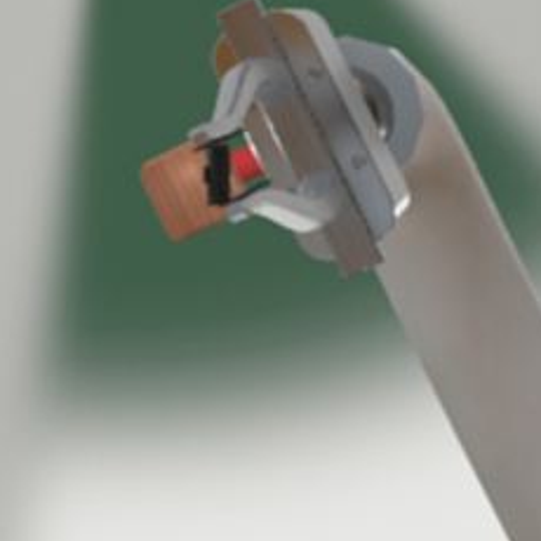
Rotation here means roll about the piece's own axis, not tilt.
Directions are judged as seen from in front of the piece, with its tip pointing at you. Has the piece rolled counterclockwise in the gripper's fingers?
no
